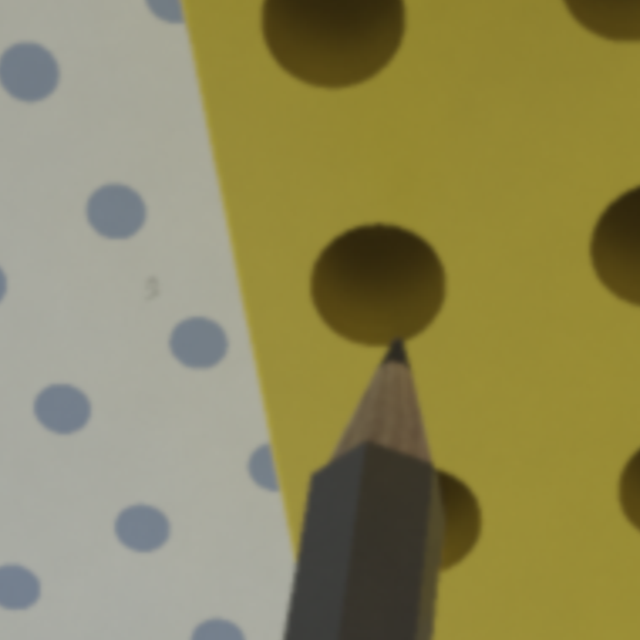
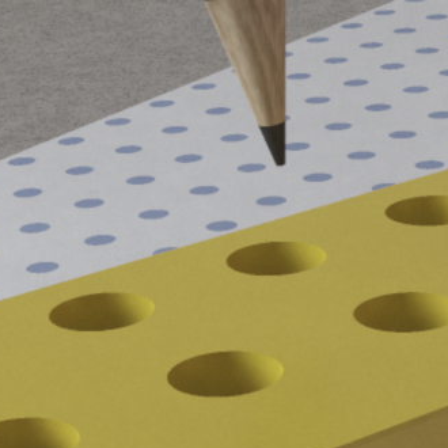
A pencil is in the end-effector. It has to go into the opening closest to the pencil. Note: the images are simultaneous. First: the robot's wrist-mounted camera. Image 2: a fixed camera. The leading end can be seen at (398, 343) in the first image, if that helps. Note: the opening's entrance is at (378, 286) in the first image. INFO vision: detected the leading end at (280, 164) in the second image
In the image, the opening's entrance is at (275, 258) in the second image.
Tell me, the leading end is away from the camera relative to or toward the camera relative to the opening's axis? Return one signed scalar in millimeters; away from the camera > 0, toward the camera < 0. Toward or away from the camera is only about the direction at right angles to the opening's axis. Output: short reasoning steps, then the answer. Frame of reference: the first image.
The first image: leading end at (398, 343), opening at (378, 286)
The second image: leading end at (280, 164), opening at (275, 258)
Let g be the gap along the axis, d the offset away from the first image's camera, and s the offset to the right in the first image
s ≈ 1.7 mm
In the first image it looks 4.5 mm out along the axis: 0.44 g + 0.9 d - 0.01 s = 4.5
In the second image it looks 10.4 mm out along the axis: 0.94 g - 0.15 d - 0.3 s = 10.4
Solving: g = 11.5 mm, d = -0.6 mm
Final answer: -0.6

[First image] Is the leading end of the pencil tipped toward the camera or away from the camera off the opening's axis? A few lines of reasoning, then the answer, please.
Leading end at (398, 343)
30 mm back along its center line: (366, 581)
If it were straight, that would be at (397, 540)
The difference has a component of 43.7 px away from the camera
At about 11.98 px/mm, that's 43.7 / 11.98 = 3.6 mm
Its back end leans asin(3.6 / 30) = 7° that way, so its leading end points toward the camera
Final answer: toward

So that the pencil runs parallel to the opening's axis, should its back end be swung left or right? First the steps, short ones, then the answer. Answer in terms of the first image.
Leading end at (398, 343)
30 mm back along its center line: (366, 581)
If it were straight, that would be at (397, 540)
The difference has a component of 30.1 px left
At about 14.2 px/mm, that's 30.1 / 14.2 = 2.1 mm
Its back end leans asin(2.1 / 30) = 4° that way, so its leading end points right
Final answer: right

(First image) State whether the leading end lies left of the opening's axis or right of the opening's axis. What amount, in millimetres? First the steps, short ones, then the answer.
Leading end at (398, 343), opening at (378, 286)
Gap along the axis ≈ 11.5 mm
Pushed straight in, it lands at (398, 280)
Its miss has a component of 20.2 px right
Scale that way ≈ 11.89 px/mm
Offset = 20.2 / 11.89 = 1.7 mm
Final answer: right, 1.7 mm
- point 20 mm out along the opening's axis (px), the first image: (375, 399)
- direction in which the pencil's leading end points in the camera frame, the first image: [0.13, -0.64, 0.75]
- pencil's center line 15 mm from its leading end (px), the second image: (253, 34)
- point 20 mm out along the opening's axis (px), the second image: (265, 88)
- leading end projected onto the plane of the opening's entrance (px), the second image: (286, 261)

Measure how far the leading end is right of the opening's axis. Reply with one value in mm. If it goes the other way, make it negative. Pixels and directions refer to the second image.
1.2

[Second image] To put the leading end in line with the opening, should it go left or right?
left
